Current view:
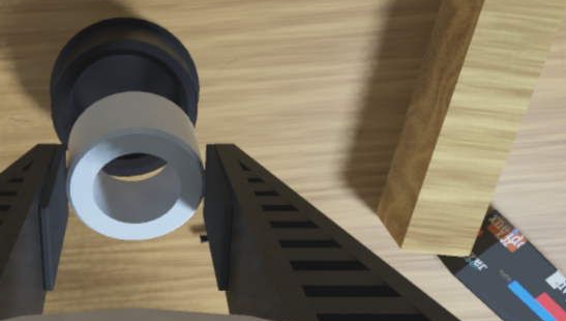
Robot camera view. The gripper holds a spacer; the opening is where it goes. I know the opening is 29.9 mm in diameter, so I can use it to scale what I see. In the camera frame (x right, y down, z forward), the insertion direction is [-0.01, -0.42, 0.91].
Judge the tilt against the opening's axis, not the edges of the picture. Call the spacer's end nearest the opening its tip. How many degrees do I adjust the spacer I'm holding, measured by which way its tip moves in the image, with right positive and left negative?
3°
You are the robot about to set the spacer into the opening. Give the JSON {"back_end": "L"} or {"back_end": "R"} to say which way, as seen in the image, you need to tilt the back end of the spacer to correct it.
{"back_end": "L"}
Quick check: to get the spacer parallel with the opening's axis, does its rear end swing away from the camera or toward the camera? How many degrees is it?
10 deg toward
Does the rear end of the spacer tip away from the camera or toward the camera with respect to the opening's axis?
Away
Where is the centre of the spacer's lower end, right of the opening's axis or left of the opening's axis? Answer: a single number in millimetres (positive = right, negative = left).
2
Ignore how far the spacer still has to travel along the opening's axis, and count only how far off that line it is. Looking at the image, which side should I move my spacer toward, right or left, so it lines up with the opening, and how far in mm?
Left, 2 mm
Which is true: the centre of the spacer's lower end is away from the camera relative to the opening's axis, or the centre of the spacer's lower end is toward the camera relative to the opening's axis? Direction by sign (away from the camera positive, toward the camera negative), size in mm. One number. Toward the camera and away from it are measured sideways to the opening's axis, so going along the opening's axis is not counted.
0
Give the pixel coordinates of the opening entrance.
[124, 111]
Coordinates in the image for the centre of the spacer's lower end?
[132, 148]
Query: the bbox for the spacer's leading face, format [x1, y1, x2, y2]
[68, 91, 196, 198]
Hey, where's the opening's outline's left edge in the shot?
[67, 111]
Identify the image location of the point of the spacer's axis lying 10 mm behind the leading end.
[135, 173]
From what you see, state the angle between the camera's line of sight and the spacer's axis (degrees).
34
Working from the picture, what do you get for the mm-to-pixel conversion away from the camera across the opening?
3.6
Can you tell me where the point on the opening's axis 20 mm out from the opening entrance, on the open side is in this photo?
[123, 141]
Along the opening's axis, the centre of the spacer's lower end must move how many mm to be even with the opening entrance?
24 mm
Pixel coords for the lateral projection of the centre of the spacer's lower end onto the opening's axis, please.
[123, 147]
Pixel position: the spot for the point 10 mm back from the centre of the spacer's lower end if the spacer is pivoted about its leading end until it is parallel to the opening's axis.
[133, 167]
